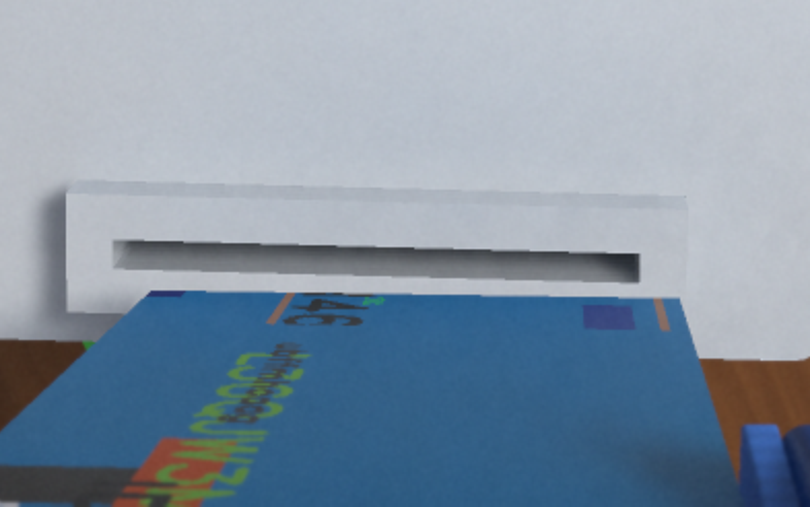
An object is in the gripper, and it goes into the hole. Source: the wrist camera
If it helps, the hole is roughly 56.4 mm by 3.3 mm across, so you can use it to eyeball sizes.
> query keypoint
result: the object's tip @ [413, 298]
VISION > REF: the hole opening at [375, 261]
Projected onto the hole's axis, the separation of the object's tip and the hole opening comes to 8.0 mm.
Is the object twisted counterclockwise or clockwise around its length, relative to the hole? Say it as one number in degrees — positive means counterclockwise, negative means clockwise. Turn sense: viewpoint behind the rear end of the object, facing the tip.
+1
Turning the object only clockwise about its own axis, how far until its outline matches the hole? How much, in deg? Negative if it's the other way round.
+1
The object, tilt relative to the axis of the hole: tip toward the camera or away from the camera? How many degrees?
away, 8°
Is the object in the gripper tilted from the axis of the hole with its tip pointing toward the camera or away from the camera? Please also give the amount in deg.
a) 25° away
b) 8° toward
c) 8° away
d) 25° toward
c
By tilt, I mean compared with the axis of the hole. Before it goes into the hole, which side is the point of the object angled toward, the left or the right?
It's angled toward the right.
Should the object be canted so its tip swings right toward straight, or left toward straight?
Left
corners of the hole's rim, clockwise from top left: [112, 239], [640, 253], [639, 283], [112, 269]
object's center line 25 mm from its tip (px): [390, 362]
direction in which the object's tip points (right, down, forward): [0.04, 0.01, 1.00]
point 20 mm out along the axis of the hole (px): [358, 332]
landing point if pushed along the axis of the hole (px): [418, 271]
